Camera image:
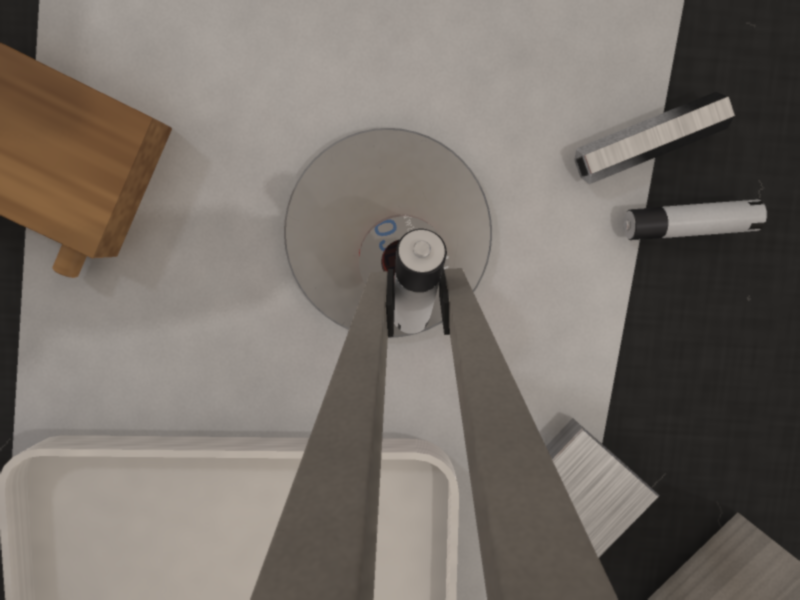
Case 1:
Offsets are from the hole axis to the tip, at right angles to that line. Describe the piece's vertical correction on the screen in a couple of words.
Move it up

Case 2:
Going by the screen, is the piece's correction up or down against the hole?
The correction is up on the screen.

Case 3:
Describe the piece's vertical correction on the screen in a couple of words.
Move it up

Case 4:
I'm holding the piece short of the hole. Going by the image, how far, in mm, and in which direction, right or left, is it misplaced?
2.0 mm, right

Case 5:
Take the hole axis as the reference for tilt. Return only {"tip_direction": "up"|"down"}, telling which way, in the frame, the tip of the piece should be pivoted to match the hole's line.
{"tip_direction": "up"}

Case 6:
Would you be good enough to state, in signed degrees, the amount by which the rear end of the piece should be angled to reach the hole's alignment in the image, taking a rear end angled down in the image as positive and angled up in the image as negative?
+25°

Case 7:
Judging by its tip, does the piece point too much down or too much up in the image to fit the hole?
down
